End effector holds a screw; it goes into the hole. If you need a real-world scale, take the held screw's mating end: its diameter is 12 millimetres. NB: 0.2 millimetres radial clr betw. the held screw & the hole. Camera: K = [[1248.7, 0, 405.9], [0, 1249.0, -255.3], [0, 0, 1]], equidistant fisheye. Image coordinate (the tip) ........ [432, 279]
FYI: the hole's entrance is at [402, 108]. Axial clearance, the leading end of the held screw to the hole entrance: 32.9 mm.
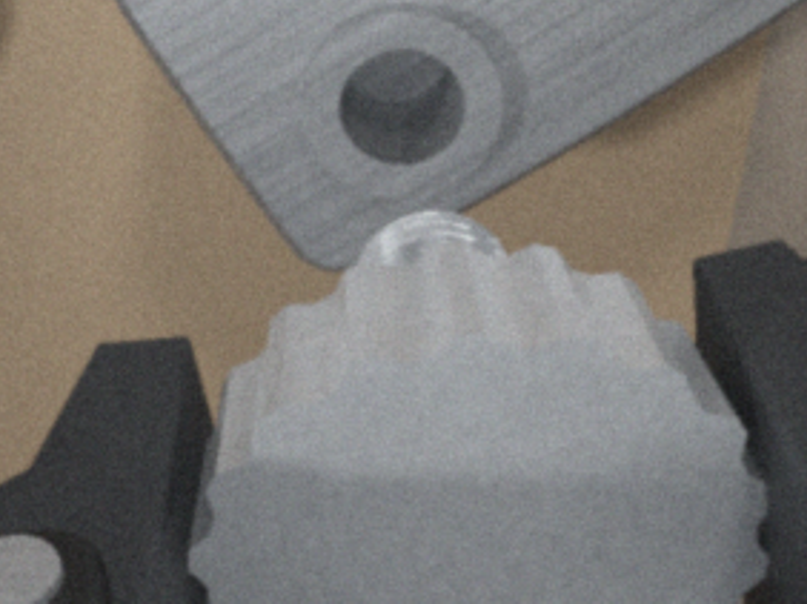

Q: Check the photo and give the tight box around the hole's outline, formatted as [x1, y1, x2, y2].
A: [339, 49, 465, 164]

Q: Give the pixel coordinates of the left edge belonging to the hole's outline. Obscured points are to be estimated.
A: [339, 116]

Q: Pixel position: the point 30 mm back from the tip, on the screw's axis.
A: [475, 514]

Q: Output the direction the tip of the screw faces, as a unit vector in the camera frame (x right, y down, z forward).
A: [-0.06, -0.02, 1.00]

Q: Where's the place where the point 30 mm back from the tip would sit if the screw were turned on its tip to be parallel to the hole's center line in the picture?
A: [472, 542]

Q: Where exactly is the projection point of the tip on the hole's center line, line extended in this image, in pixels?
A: [424, 269]

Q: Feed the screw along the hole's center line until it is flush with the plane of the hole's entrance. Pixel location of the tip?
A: [408, 116]

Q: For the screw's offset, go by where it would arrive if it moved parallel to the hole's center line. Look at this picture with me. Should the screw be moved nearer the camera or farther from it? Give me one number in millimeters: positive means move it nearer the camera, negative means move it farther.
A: +1.0 mm

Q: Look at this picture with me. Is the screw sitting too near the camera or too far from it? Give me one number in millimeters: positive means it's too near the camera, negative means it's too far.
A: -1.0 mm

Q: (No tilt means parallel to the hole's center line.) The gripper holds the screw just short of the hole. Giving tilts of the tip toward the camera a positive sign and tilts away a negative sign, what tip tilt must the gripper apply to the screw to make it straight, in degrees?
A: +3.8°

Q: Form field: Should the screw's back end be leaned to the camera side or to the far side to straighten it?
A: The back end should be leaned 3.8° to the far side.

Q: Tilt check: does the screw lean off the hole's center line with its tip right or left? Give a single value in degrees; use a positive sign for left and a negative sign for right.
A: 0.7

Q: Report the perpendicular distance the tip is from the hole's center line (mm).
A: 1.1 mm
